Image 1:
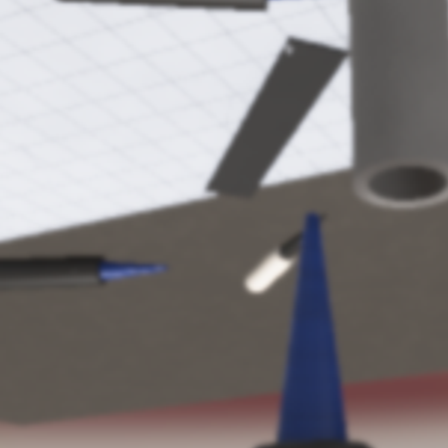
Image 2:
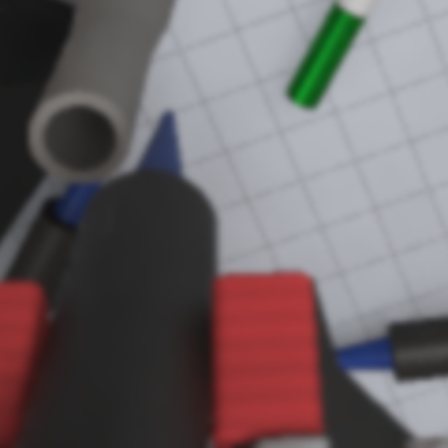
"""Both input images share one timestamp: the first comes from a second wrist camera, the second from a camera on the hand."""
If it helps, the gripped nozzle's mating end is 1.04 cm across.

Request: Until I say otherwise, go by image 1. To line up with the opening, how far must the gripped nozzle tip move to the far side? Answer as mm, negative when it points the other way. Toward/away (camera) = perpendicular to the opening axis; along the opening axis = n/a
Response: -5
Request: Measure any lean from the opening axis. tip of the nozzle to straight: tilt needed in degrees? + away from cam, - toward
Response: +2.5°
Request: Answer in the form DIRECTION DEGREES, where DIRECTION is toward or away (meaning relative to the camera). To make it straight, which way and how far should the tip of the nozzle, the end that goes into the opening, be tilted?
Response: away 2.5
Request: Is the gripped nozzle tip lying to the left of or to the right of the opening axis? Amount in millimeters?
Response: 15 mm left
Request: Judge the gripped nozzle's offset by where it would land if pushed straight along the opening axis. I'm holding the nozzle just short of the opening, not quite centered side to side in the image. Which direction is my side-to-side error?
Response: Leftward.
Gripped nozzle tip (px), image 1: x=312, y=215
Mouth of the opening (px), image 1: x=408, y=184
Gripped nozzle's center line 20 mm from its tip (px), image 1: x=312, y=343
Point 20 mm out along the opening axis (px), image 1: x=414, y=313
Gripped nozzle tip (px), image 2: x=168, y=115
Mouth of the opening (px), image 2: x=80, y=138
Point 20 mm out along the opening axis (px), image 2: x=57, y=204
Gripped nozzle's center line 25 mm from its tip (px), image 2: x=156, y=191
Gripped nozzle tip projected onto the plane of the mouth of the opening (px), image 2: x=170, y=109
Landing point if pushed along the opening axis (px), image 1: x=312, y=201
